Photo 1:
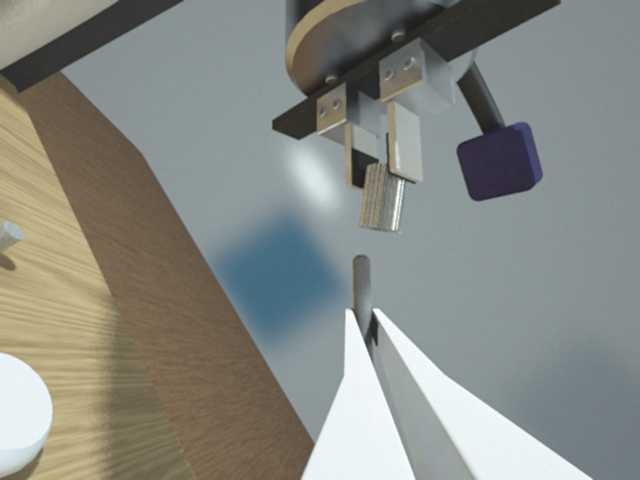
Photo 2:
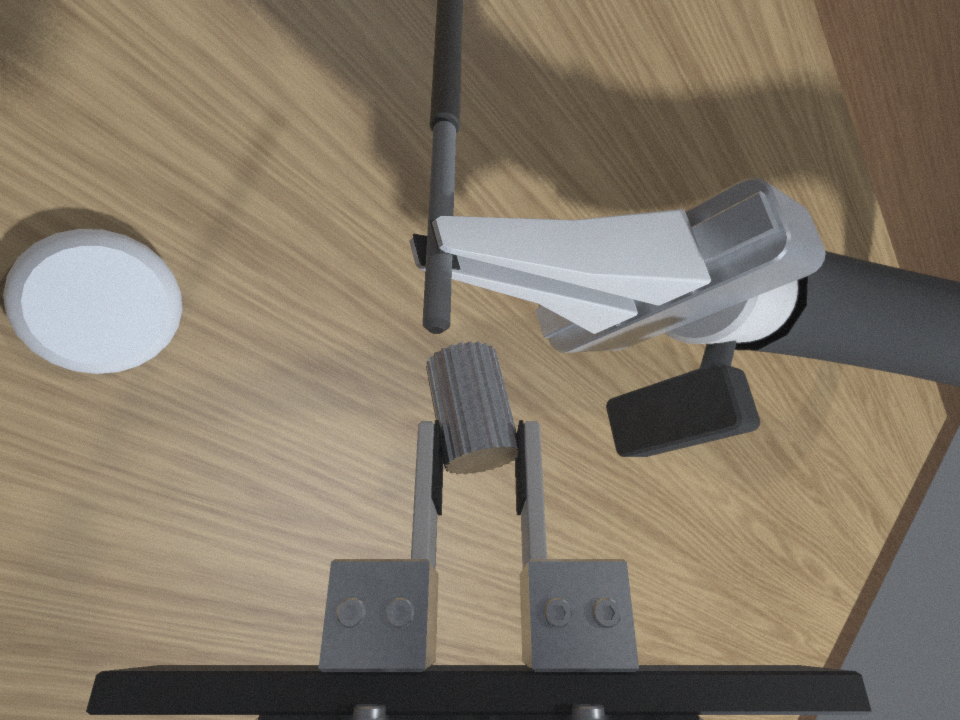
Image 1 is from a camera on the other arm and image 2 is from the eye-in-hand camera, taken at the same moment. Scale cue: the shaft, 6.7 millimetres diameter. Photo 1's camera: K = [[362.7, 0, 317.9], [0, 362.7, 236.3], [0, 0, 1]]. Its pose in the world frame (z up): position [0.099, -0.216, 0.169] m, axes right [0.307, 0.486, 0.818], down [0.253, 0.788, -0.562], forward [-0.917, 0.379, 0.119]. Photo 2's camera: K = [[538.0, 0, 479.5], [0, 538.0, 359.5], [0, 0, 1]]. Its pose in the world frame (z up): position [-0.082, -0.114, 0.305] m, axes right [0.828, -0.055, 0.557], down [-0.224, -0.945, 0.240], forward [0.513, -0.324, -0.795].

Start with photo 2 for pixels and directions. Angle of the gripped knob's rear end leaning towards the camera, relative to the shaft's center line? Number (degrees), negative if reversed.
2
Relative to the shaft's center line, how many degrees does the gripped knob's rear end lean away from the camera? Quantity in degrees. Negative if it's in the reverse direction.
-2
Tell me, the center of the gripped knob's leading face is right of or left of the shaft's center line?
Right
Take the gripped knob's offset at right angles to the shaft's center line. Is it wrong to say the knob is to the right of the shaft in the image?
No
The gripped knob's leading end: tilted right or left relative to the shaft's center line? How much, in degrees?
Left, 12°
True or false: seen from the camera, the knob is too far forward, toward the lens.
True
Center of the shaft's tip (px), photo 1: (361, 255)
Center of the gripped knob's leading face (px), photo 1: (379, 229)
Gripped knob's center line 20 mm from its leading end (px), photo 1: (386, 178)
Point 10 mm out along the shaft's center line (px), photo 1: (360, 230)
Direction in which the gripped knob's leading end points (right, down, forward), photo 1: [-0.15, 0.99, -0.06]
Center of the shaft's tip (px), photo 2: (436, 330)
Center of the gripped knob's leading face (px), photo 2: (461, 360)
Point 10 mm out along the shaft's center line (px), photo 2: (434, 368)
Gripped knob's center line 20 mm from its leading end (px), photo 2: (479, 443)
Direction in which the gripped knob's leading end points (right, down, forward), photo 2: [-0.21, -0.87, 0.45]
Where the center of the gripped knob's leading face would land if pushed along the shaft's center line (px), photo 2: (462, 322)
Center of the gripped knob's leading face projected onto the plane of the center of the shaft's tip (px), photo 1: (380, 254)
